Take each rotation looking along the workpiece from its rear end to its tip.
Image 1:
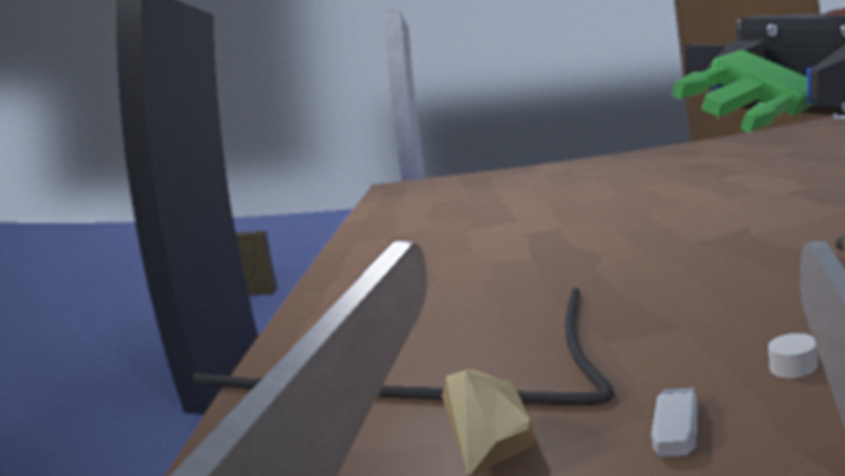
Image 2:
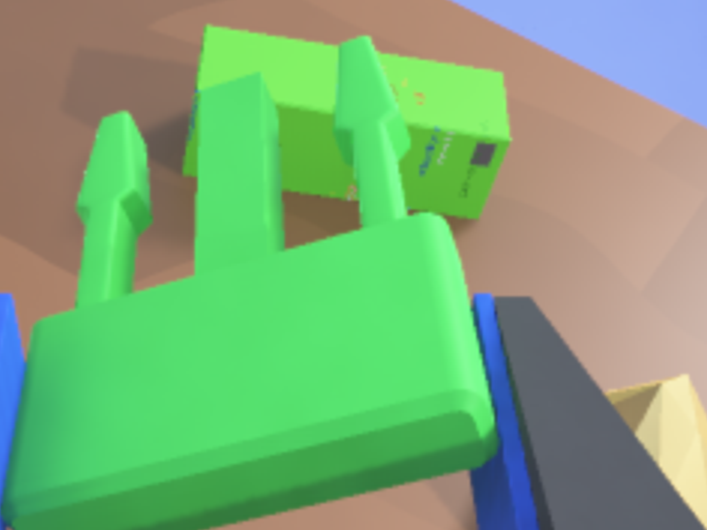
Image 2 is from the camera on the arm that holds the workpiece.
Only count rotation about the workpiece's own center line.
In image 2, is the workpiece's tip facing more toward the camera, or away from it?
Away

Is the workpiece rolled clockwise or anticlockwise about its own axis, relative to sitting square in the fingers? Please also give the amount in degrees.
Anticlockwise, 20°
